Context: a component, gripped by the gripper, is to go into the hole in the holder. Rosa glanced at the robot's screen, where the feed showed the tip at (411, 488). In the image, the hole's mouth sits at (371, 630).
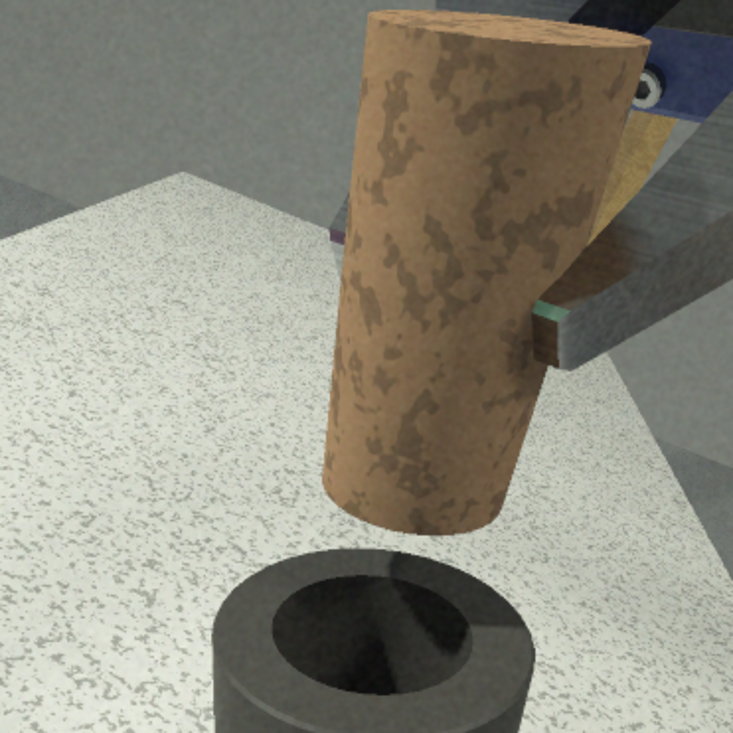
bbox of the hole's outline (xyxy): [272, 575, 472, 694]
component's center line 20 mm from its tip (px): (454, 282)
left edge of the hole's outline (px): (273, 619)
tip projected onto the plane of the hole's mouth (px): (400, 575)
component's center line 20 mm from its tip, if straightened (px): (437, 281)
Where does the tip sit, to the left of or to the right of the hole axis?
right
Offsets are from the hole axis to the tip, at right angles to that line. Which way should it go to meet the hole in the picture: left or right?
Left
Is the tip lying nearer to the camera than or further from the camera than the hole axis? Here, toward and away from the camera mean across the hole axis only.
further
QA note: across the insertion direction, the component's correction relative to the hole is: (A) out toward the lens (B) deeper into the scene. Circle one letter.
A
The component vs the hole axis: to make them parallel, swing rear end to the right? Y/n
no
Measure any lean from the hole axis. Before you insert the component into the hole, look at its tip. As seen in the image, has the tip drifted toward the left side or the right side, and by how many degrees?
The left side, 4 degrees
